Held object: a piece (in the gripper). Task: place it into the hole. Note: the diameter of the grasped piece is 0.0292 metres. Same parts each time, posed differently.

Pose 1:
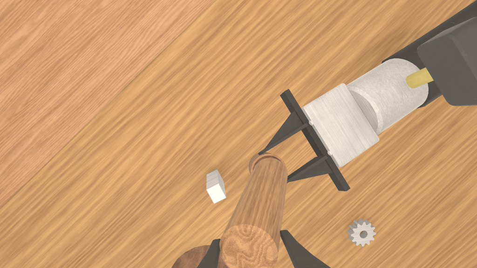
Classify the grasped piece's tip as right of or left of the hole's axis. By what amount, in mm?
0.0 mm
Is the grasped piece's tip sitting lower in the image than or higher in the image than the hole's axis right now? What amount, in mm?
0.0 mm
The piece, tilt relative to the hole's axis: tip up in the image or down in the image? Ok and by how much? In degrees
Up, 14.6°
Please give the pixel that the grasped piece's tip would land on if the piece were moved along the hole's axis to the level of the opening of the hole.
(268, 171)

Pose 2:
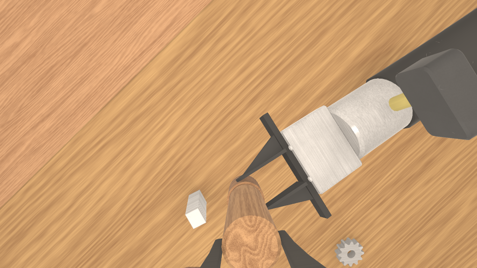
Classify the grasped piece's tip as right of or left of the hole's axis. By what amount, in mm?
0.0 mm
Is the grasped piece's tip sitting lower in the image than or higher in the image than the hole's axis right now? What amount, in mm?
0.0 mm
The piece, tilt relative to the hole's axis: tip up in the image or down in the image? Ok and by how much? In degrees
0.0°
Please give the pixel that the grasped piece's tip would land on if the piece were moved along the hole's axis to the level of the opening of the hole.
(245, 200)

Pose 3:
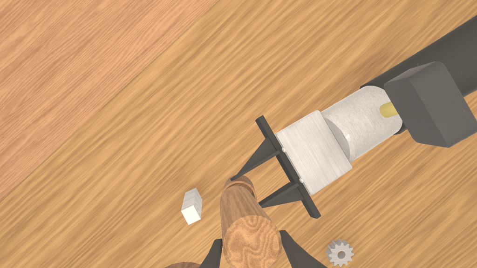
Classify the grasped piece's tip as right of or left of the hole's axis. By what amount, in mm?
Left, 2.1 mm
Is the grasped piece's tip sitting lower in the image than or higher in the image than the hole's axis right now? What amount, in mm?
Lower, 0.5 mm
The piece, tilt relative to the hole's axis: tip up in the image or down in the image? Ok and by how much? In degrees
Down, 0.7°
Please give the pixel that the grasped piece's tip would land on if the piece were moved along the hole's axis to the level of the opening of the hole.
(236, 199)

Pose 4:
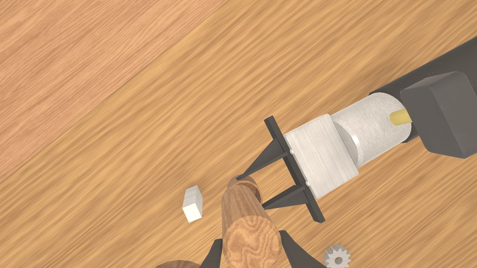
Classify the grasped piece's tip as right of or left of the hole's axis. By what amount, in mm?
Left, 5.7 mm
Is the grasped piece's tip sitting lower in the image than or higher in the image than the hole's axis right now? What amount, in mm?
Lower, 0.5 mm
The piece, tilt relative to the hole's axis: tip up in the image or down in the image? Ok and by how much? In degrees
Down, 0.1°
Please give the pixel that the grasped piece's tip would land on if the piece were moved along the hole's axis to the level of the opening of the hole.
(238, 199)

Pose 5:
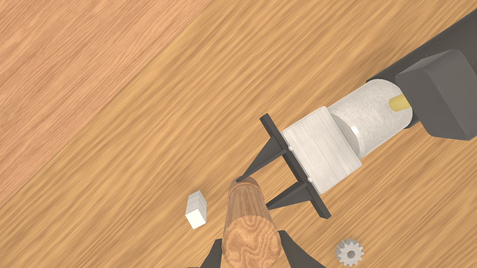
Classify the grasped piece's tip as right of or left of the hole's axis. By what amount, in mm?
0.0 mm
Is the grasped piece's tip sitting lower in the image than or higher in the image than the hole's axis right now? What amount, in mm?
0.0 mm
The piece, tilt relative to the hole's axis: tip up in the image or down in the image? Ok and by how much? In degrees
Down, 0.3°
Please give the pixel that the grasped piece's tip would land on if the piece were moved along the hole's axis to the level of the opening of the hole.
(245, 201)
